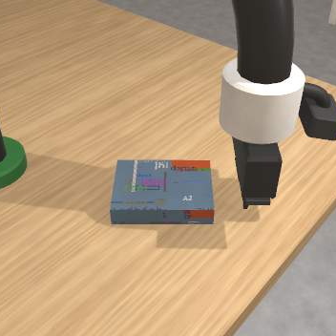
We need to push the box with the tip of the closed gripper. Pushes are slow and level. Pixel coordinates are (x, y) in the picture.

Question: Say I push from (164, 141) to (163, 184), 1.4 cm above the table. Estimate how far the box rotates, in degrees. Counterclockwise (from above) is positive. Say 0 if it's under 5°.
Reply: 0
